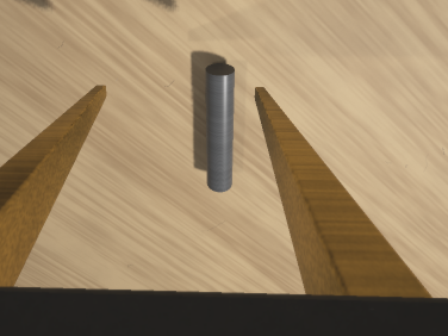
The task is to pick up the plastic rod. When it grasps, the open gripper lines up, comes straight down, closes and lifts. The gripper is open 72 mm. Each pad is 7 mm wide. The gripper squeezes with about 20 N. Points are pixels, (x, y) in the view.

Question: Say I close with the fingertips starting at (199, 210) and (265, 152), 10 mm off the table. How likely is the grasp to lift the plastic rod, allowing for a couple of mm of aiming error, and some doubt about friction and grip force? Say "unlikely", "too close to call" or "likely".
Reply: unlikely
